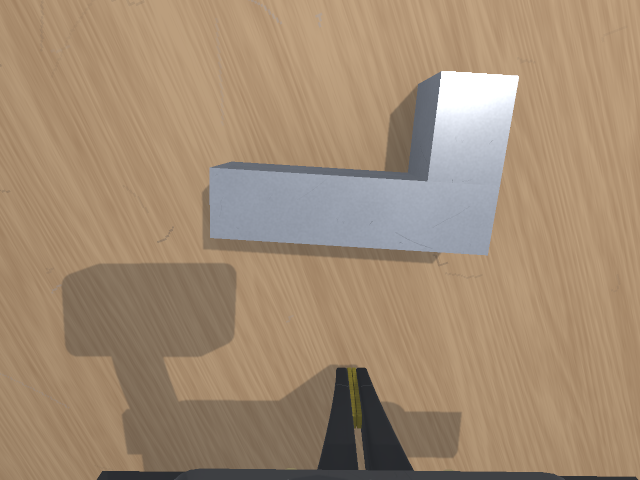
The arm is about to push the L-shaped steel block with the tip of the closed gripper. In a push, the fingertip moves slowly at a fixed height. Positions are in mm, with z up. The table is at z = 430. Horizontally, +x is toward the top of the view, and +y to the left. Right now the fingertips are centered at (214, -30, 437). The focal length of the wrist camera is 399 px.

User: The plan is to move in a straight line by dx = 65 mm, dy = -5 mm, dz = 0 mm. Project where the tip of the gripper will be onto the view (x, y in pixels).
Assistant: (372, 197)

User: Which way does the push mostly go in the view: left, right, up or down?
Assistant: up

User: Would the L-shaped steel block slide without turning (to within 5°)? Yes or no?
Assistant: Yes
